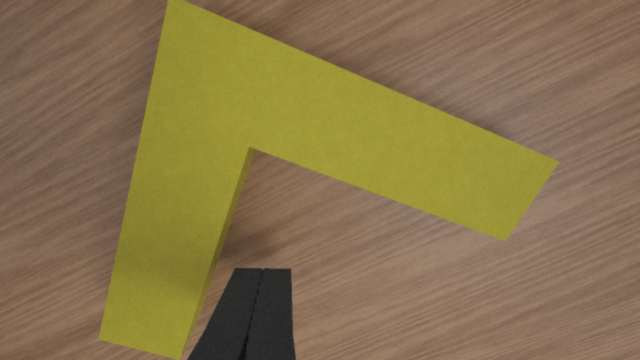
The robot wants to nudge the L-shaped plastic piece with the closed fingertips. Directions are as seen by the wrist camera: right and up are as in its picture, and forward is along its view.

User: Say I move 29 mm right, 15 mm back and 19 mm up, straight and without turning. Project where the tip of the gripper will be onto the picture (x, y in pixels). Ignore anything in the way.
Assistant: [356, 236]

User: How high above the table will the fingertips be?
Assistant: 23 mm

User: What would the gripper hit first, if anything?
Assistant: Nothing
